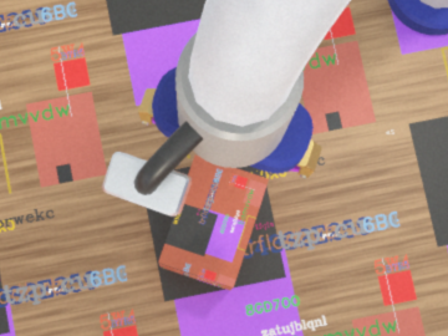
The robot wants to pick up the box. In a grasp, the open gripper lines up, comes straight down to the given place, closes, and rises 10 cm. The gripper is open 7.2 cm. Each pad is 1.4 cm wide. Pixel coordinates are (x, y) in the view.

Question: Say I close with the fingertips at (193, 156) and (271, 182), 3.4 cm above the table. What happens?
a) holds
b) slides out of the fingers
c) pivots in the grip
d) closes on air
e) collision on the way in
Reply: a
